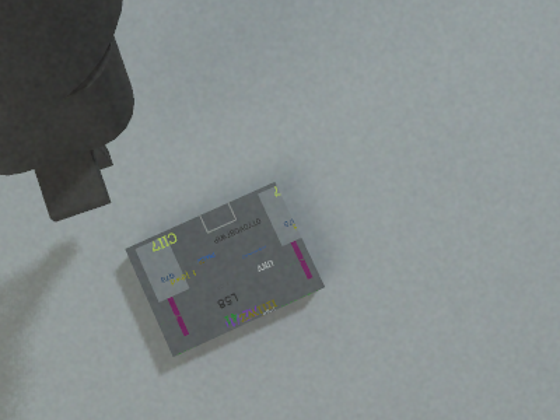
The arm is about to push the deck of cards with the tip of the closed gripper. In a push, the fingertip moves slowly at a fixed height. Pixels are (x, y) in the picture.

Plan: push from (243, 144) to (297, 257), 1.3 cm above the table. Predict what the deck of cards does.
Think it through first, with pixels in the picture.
In the picture, it goes mostly down.
The center of mass is at (224, 269).
The push's line passes right of the center of mass.
Pushing down, right of the center of mass, turns it clockwise.
Answer: It slides, and turns clockwise by about 40° (seen from above).
